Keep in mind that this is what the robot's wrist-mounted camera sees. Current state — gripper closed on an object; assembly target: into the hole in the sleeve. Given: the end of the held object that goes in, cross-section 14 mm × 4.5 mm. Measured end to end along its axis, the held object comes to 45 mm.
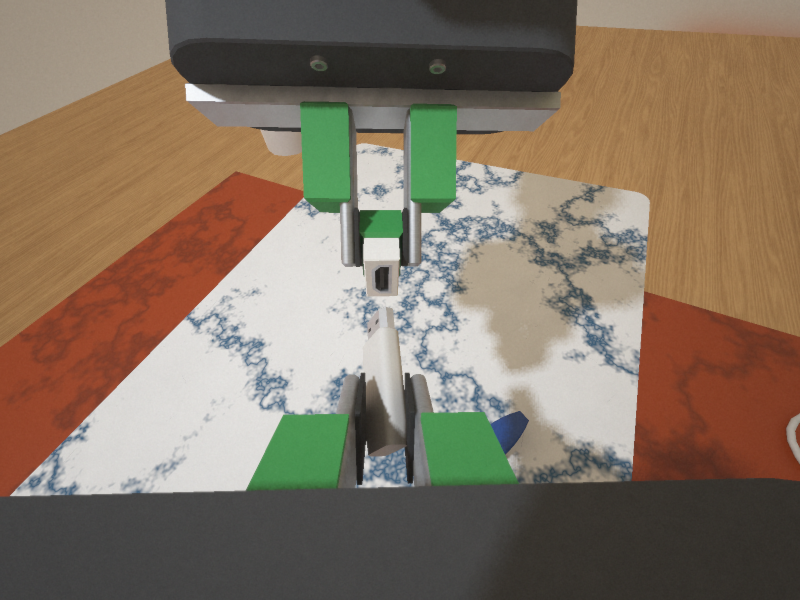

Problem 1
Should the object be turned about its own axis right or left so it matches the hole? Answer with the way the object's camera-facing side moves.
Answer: left
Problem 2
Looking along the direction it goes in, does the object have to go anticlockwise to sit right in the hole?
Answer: Yes
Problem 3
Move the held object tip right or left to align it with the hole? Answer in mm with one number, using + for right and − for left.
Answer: 1
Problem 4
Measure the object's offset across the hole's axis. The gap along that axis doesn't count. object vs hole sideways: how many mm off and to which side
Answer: 1 mm, left
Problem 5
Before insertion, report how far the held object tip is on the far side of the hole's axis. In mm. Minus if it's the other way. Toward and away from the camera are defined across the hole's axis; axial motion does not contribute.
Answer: 8
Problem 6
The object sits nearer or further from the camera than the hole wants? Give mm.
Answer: Further, 8 mm.
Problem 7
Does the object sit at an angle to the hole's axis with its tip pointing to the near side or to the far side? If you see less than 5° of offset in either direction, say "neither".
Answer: neither
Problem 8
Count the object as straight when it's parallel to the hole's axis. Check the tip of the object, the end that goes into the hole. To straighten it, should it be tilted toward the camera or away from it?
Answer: Toward the camera
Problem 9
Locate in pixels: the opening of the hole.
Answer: x=381, y=279
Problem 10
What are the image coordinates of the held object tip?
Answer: x=378, y=317
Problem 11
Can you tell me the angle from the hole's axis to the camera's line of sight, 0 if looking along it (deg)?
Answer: 53°
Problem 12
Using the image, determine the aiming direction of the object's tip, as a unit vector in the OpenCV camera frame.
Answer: [-0.09, -0.81, 0.58]
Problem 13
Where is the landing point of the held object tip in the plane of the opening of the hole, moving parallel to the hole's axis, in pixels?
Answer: x=378, y=293
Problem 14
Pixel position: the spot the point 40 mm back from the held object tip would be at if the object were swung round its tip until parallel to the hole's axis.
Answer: x=379, y=435
